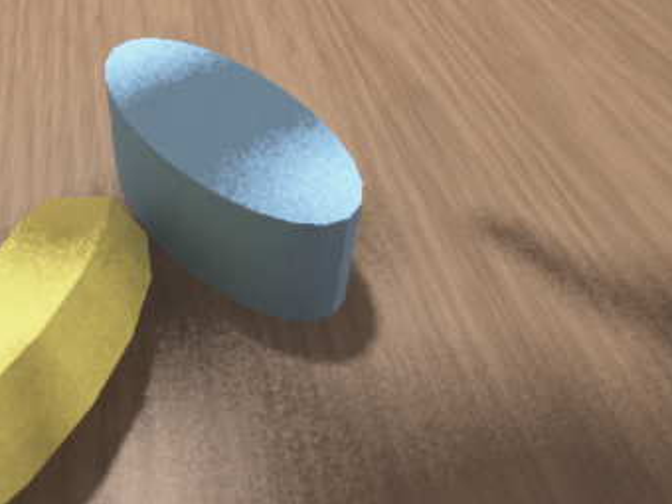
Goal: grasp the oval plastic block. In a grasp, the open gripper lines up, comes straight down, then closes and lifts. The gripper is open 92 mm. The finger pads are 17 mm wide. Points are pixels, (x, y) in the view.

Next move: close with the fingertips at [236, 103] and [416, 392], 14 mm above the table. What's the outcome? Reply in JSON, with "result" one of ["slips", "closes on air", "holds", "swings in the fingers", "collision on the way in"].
{"result": "collision on the way in"}
